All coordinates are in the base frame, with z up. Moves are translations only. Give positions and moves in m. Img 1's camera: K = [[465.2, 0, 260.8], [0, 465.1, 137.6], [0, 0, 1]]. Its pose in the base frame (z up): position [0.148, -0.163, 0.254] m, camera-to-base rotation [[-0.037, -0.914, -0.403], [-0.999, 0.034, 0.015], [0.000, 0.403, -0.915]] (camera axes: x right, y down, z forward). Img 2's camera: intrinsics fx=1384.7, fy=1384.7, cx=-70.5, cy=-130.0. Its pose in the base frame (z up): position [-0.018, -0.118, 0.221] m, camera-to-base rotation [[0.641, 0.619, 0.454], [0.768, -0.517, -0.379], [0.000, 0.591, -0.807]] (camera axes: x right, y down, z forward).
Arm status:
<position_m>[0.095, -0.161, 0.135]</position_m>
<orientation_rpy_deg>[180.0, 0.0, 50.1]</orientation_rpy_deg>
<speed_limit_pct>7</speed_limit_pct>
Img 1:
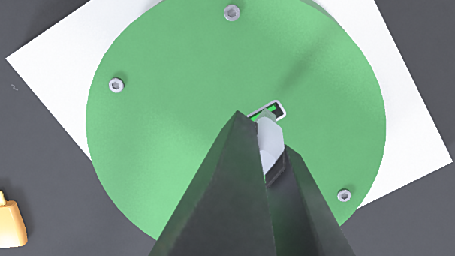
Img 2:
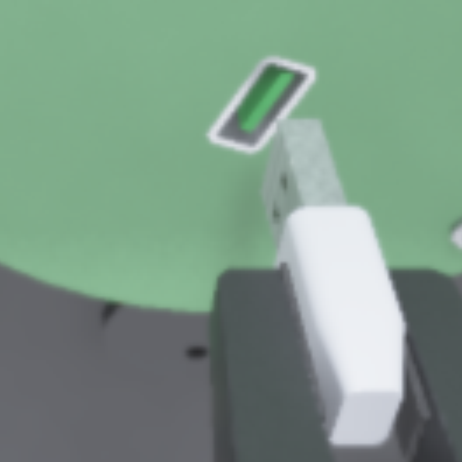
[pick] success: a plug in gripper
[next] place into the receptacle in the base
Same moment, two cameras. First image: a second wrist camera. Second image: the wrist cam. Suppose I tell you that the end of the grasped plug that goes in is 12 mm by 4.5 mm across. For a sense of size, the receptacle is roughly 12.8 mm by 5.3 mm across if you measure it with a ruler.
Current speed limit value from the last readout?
7%
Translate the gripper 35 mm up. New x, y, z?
[0.095, -0.161, 0.170]
